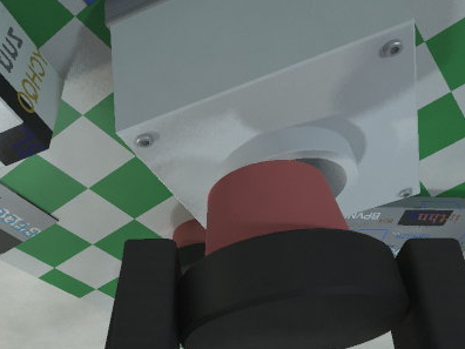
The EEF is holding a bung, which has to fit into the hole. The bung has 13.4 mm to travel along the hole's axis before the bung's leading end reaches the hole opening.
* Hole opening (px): (290, 192)
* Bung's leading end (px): (266, 194)
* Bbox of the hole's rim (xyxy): [233, 157, 346, 221]
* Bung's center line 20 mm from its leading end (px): (282, 272)
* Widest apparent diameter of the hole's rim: 116 px
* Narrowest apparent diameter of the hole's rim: 57 px
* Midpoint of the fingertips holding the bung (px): (284, 261)
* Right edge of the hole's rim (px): (346, 177)
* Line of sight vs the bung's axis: 59.7°
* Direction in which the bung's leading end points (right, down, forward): [-0.10, -0.82, 0.57]
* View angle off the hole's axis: 60.5°
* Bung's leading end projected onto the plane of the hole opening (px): (255, 150)

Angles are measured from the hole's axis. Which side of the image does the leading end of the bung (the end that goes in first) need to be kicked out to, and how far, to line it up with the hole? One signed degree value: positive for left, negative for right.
2.7°

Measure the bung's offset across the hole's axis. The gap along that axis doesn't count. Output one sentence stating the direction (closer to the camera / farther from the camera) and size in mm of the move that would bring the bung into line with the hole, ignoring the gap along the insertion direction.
Move it 25.5 mm farther from the camera.
